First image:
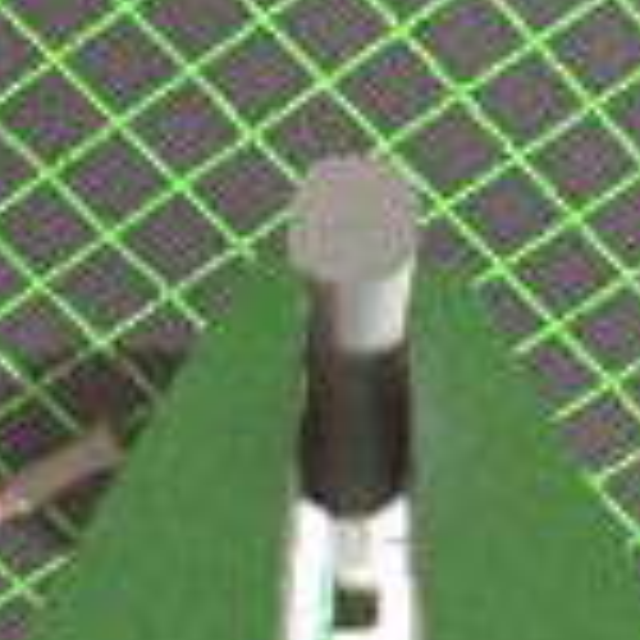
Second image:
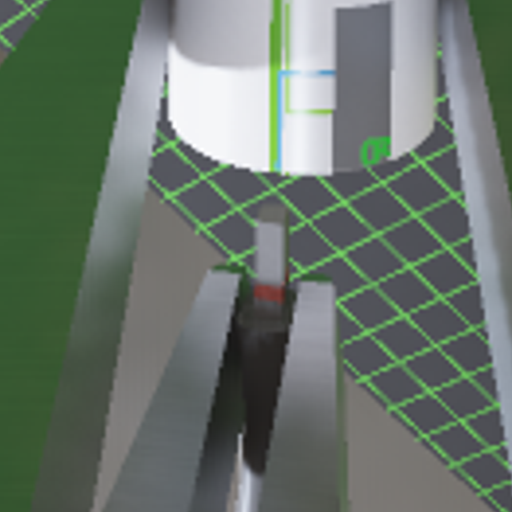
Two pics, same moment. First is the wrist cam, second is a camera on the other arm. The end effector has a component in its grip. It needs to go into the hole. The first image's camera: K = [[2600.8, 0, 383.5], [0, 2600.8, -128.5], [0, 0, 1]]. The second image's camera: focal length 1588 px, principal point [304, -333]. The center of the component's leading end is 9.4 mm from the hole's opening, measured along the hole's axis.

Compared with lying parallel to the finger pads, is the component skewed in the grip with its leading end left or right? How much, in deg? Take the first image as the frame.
0°

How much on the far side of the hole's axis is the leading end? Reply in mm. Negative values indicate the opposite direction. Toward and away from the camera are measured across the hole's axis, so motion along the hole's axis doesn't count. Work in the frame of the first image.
-1.3

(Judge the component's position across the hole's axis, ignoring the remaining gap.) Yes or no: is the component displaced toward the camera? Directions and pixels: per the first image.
Yes

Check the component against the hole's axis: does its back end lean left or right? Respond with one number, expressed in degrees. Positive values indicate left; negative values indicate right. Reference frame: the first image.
0
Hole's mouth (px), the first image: [355, 600]
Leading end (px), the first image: [352, 544]
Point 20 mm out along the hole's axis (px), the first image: [356, 434]
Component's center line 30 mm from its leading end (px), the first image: [354, 261]
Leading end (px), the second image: [272, 214]
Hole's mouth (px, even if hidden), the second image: [274, 120]
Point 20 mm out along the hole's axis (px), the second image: [272, 306]
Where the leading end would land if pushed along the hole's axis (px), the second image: [273, 125]
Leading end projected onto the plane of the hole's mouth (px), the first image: [351, 618]
